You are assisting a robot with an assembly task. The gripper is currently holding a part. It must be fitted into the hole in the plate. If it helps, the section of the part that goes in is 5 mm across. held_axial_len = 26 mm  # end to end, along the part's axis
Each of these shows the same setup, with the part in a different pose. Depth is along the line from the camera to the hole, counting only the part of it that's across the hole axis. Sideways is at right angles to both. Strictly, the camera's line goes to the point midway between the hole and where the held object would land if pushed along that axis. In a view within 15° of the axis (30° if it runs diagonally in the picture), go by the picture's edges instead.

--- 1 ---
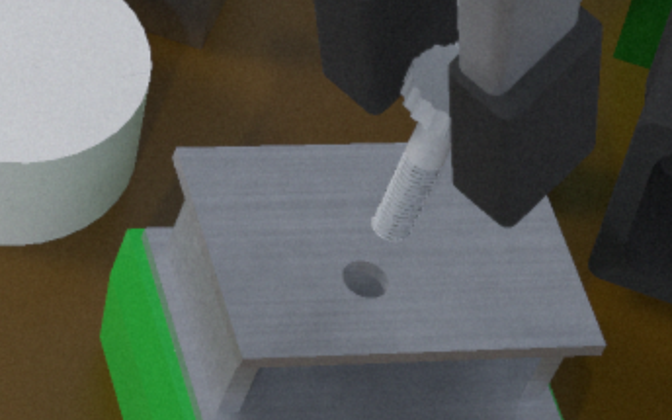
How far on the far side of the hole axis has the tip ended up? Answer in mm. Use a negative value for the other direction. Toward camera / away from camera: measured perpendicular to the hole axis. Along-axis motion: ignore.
0
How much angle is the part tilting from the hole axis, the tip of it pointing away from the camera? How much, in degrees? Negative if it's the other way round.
0
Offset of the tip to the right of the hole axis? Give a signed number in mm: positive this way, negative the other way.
0
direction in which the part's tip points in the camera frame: [-0.15, 0.60, 0.78]

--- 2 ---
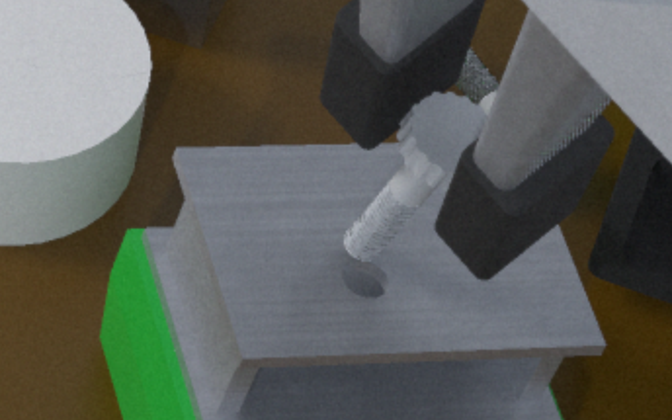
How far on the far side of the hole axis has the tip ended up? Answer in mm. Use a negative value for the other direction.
+3
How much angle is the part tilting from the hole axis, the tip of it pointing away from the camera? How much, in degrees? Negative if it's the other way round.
+5
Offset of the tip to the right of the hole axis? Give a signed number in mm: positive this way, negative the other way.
-2
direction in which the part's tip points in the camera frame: [-0.27, 0.46, 0.85]

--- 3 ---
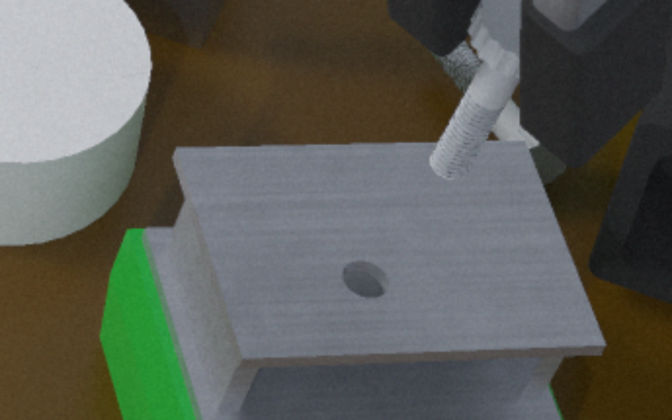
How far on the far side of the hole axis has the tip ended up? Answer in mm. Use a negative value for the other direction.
+7
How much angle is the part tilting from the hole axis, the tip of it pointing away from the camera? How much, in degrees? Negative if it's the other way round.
+1
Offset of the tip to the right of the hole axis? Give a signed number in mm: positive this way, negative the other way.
+3
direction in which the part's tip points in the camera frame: [-0.18, 0.57, 0.80]

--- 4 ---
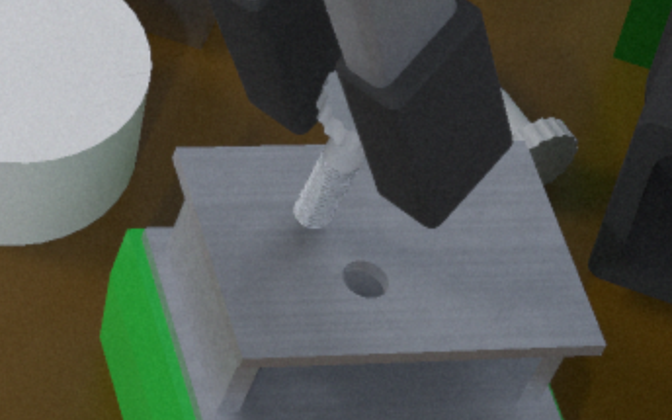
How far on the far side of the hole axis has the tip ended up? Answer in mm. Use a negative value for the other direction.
+5
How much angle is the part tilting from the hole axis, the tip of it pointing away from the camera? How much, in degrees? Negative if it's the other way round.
+9
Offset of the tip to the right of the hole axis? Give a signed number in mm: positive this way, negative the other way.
-10
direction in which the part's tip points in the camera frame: [-0.13, 0.47, 0.87]

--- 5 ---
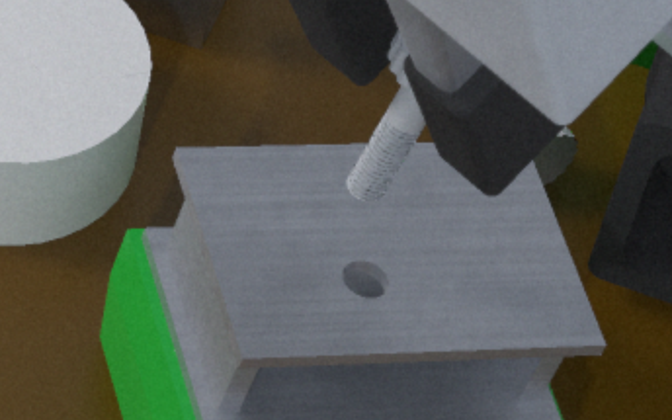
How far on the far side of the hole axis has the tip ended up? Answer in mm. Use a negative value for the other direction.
+3
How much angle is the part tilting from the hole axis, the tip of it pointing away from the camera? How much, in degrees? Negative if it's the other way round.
0
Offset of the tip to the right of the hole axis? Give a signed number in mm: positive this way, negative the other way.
-5
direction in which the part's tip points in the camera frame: [-0.22, 0.57, 0.80]

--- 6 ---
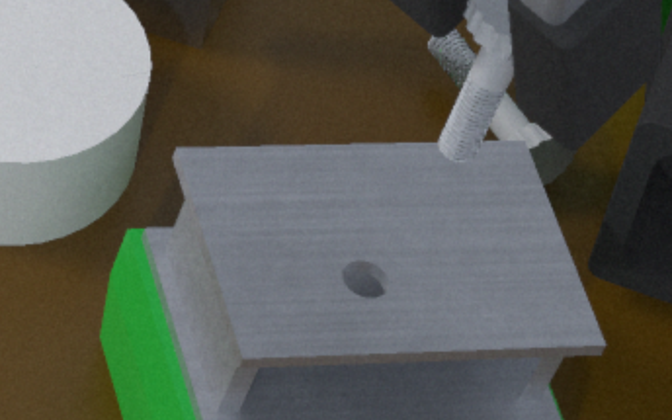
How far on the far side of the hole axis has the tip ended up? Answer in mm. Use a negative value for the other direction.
+10
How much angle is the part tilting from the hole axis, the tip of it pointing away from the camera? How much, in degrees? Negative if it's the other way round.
+3
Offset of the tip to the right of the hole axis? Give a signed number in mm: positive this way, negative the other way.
+3
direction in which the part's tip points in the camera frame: [-0.12, 0.57, 0.81]

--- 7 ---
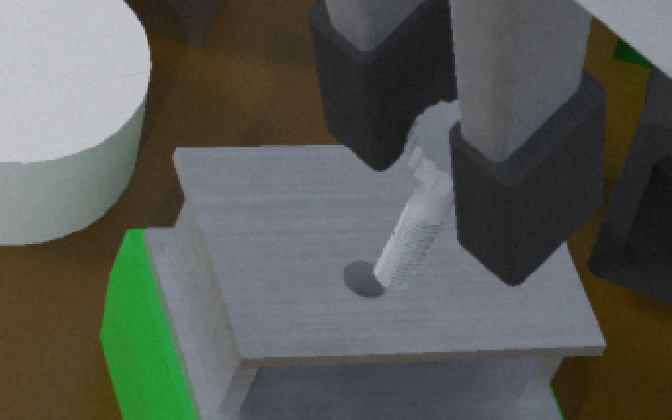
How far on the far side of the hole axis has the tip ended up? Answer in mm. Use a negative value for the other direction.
-7
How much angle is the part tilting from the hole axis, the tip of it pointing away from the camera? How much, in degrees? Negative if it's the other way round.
+3
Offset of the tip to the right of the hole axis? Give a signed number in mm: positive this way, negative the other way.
+3
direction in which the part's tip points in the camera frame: [-0.15, 0.55, 0.82]

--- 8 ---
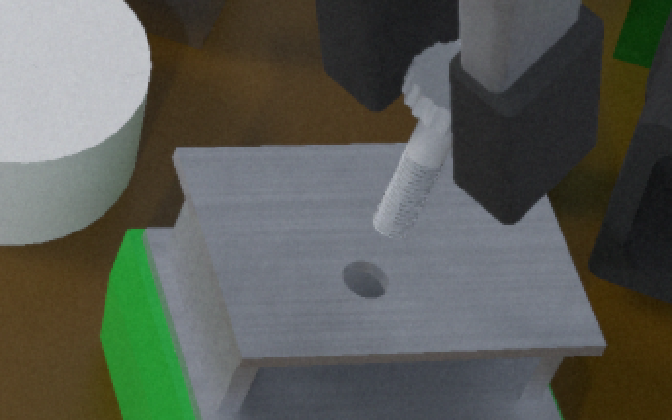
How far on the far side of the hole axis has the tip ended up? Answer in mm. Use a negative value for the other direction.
0
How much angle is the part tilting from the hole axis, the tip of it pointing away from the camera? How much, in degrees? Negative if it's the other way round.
0
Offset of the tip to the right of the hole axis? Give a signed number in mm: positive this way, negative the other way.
0
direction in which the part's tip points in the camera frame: [-0.15, 0.60, 0.78]
